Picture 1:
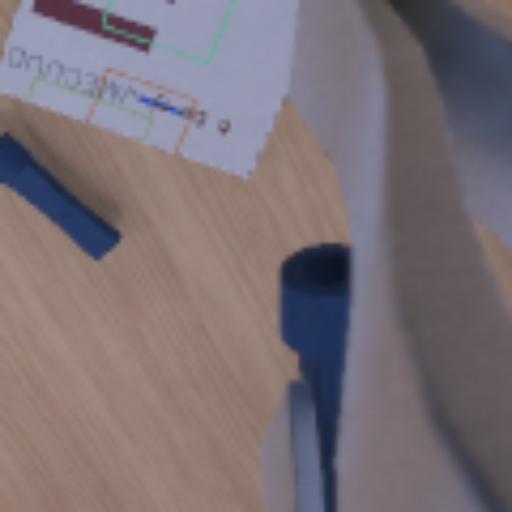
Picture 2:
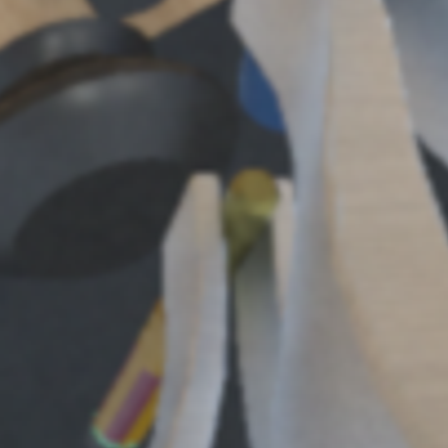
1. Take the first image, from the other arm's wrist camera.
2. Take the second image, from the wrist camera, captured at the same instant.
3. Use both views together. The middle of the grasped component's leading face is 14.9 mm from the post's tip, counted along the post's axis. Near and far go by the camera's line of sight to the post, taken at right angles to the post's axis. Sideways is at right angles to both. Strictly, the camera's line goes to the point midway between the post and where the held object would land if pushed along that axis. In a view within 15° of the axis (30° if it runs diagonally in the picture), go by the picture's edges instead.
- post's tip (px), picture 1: (350, 162)
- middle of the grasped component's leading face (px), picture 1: (327, 268)
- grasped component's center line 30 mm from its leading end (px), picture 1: (325, 466)
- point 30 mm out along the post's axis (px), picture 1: (316, 399)
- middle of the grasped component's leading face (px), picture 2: (287, 93)
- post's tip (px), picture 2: (258, 187)
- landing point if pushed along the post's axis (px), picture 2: (252, 159)
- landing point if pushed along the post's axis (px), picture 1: (343, 148)
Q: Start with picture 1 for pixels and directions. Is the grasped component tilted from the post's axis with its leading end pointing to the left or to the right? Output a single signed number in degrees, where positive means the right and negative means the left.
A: -7
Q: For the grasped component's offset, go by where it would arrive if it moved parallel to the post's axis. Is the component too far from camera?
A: Yes
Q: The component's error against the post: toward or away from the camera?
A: Away
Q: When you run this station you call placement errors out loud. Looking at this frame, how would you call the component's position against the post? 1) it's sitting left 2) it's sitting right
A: 1
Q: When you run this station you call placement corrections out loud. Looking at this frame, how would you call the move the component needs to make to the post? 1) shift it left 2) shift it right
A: 2
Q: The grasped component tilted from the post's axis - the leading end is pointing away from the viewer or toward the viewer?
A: toward
